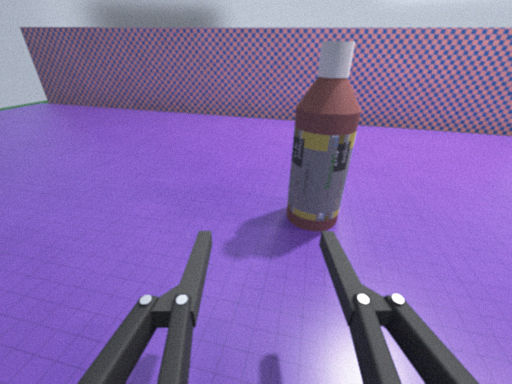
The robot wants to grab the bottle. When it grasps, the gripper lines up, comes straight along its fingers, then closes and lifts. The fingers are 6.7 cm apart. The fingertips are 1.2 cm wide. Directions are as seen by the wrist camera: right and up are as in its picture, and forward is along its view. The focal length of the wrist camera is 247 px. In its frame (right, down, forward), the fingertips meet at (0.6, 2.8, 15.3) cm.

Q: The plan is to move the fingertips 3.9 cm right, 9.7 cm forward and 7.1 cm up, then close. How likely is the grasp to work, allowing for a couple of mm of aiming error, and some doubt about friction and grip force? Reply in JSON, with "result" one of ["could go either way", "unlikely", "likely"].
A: {"result": "unlikely"}

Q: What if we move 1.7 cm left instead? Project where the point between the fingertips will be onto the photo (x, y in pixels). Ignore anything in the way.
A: (238, 238)

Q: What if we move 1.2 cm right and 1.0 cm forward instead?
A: (283, 235)

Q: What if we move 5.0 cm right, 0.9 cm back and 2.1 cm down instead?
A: (352, 276)

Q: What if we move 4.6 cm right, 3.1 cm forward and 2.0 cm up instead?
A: (326, 203)

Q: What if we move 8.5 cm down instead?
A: (266, 375)

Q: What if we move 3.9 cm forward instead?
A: (264, 228)

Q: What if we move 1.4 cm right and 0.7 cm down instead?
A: (288, 249)

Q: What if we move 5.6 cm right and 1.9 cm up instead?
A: (357, 206)
